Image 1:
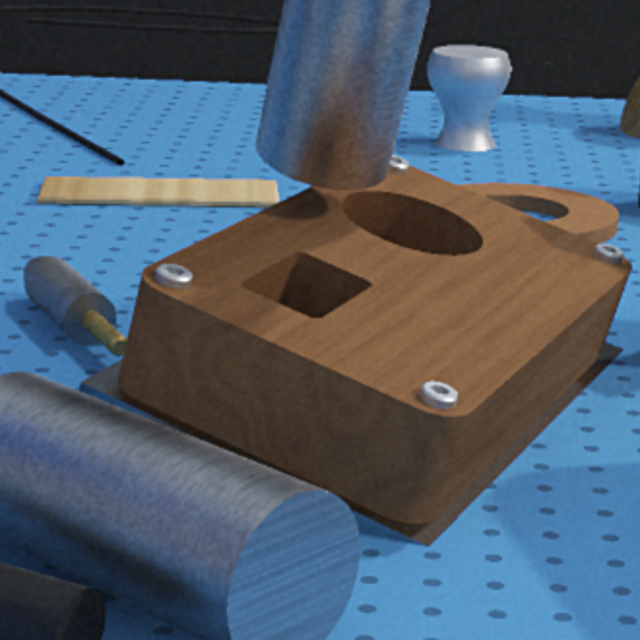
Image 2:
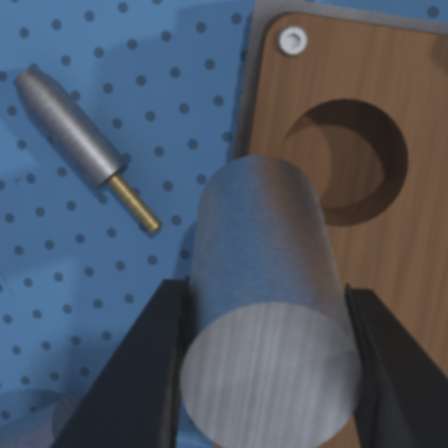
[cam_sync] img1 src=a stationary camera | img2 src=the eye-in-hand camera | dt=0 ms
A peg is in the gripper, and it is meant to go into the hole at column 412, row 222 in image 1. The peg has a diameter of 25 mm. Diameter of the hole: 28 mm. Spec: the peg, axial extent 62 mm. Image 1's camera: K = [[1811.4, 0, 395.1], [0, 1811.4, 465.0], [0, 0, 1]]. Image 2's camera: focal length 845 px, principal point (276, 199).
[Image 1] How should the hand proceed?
Swing the peg's back end 7° away from the camera, pivoting on its tip. Shift the peg 19.7 mm right and 4.6 mm away from the camera. Then push it straight in.
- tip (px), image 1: (321, 156)
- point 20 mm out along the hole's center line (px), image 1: (441, 124)
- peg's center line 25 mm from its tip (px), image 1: (350, 30)
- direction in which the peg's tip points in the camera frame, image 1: [-0.22, 0.79, 0.57]
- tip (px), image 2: (259, 212)
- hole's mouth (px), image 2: (343, 163)
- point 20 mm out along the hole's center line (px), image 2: (357, 185)
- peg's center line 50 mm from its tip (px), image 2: (268, 339)
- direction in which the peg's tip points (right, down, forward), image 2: [-0.05, -0.36, 0.93]
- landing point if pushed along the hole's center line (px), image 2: (257, 202)
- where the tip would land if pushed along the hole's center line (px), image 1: (309, 201)
